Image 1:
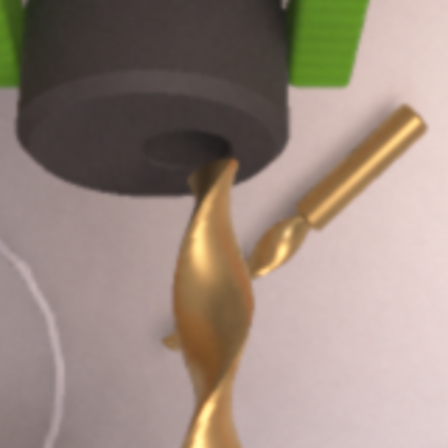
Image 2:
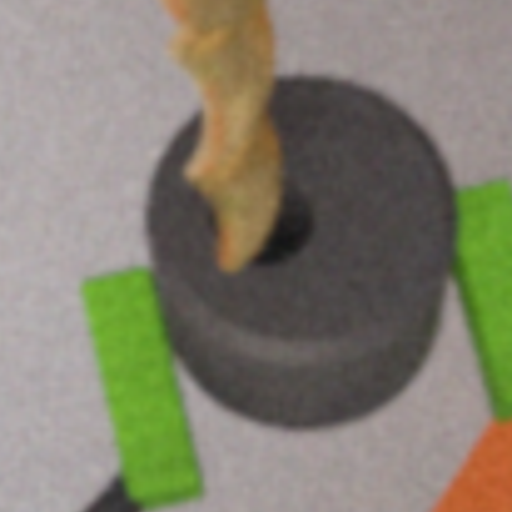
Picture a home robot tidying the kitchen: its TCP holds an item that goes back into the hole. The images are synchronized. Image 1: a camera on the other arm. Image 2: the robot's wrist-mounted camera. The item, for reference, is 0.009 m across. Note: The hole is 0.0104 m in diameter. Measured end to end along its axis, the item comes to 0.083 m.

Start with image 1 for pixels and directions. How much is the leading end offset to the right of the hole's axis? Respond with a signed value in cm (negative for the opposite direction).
0.30

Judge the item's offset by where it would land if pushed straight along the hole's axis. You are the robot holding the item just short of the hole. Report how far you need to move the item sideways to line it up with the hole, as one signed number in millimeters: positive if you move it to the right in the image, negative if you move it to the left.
-3.0 mm

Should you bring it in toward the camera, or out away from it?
Out away from it

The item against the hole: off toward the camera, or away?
toward the camera
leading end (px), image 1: (212, 173)
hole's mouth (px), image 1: (186, 150)
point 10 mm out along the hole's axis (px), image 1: (186, 230)
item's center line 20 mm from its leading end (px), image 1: (213, 344)
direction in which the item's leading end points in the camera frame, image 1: [0.01, -0.97, 0.24]
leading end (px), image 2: (239, 230)
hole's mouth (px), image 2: (263, 216)
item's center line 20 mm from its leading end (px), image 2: (229, 137)
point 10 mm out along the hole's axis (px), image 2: (260, 174)
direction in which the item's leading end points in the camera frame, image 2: [0.04, 0.33, 0.94]
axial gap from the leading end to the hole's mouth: 0.40 cm
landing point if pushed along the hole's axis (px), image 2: (241, 246)
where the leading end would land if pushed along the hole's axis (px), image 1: (212, 141)

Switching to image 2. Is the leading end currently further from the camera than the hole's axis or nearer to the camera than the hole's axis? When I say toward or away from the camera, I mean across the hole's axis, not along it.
nearer

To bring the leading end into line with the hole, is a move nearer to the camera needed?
no

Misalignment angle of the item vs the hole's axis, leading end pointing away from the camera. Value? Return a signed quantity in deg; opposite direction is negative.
-1
